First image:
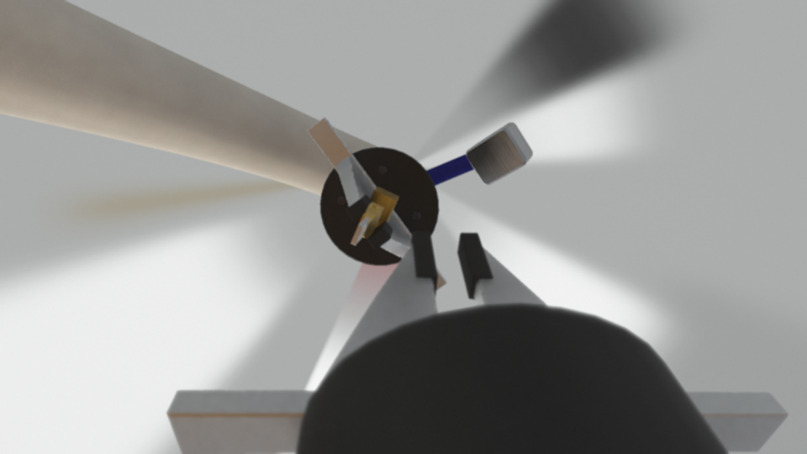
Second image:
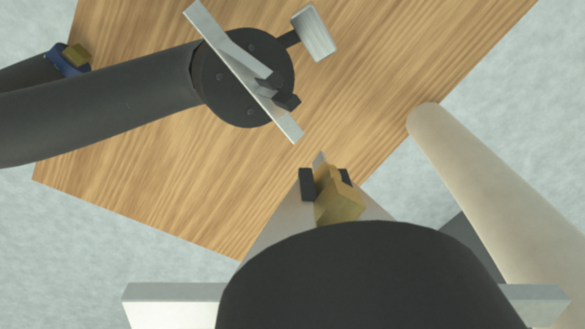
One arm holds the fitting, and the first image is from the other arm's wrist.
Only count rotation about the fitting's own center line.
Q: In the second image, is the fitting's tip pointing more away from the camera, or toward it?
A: away
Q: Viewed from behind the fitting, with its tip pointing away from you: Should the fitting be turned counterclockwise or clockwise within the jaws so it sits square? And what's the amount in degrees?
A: counterclockwise, 29 degrees
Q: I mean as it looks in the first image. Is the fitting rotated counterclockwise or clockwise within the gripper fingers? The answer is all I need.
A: counterclockwise
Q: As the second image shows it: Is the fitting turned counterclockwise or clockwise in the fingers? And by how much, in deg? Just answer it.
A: clockwise, 29 degrees
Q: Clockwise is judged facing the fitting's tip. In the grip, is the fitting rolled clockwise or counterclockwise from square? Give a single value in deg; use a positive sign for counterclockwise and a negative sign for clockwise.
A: 29
